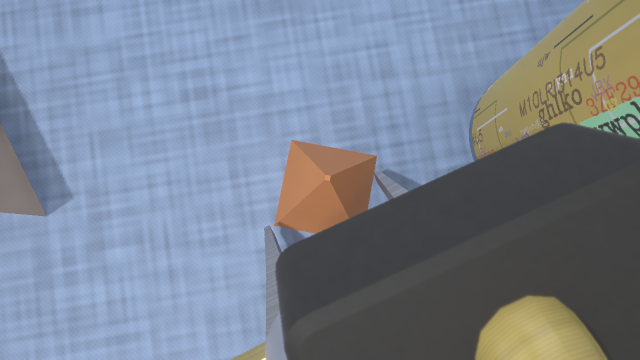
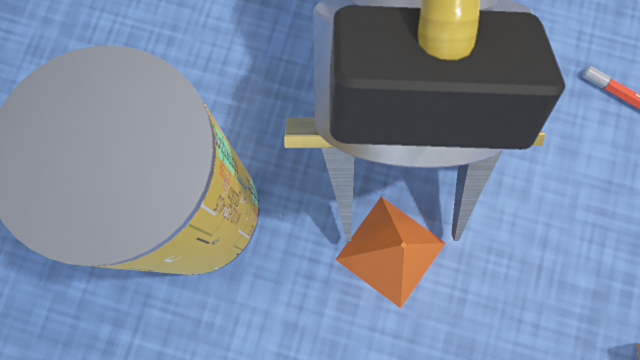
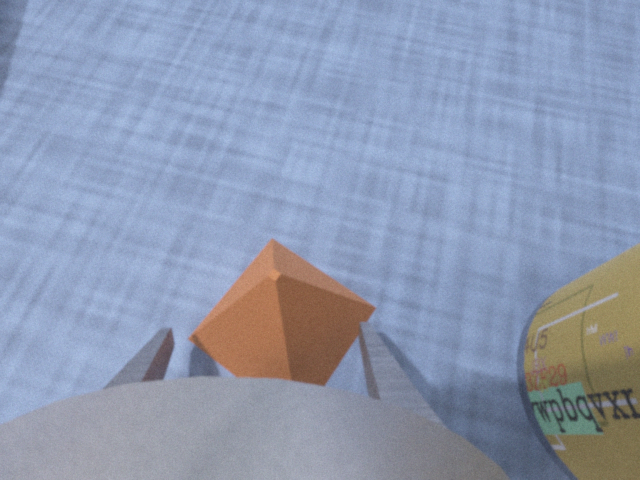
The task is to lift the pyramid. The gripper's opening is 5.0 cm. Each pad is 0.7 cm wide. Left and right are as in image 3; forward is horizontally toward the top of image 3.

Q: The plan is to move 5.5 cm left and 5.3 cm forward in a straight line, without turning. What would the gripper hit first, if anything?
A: The pyramid
